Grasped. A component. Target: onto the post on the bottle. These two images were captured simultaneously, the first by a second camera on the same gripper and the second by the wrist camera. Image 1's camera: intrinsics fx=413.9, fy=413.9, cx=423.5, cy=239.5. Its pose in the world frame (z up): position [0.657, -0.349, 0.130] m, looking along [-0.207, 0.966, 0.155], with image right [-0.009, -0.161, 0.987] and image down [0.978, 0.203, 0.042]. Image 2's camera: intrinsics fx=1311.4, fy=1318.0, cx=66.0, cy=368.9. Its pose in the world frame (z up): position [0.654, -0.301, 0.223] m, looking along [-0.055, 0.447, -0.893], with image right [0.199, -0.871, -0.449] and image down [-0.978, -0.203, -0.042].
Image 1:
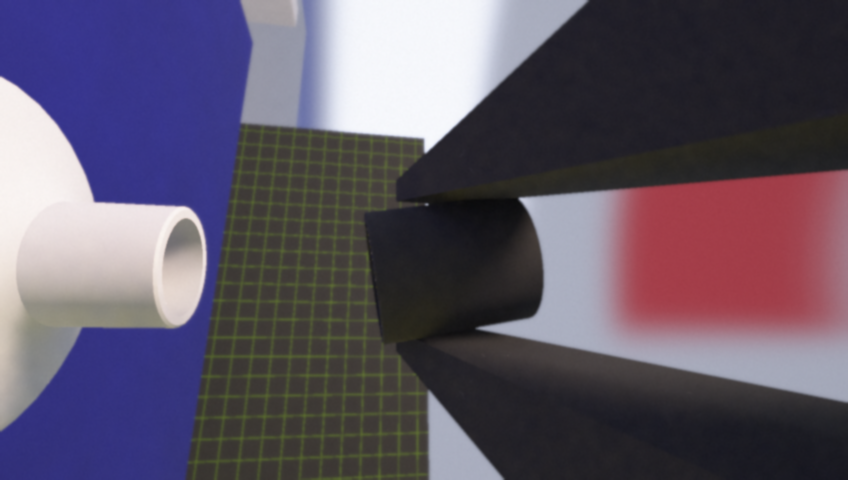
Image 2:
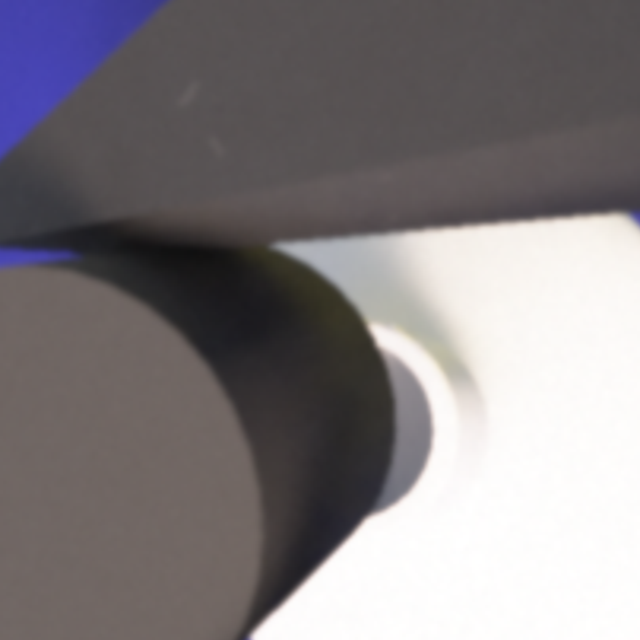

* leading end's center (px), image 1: [373, 278]
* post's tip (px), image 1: [184, 266]
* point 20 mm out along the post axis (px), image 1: [300, 270]
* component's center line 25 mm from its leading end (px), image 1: [496, 258]
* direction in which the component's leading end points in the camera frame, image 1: [-0.98, 0.14, -0.16]
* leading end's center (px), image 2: [221, 413]
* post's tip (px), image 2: [341, 429]
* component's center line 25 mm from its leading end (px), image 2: [65, 490]
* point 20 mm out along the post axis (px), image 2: [276, 428]
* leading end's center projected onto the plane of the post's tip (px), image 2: [343, 417]
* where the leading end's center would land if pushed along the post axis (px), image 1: [184, 272]

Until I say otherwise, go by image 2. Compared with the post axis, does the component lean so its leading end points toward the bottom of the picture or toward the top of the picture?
up

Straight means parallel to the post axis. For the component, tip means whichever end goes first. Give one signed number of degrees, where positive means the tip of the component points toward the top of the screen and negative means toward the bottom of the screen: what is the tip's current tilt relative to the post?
10

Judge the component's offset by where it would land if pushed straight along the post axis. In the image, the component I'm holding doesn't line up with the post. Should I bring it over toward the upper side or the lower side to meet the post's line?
lower

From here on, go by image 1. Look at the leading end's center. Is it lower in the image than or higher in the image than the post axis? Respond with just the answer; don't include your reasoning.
lower
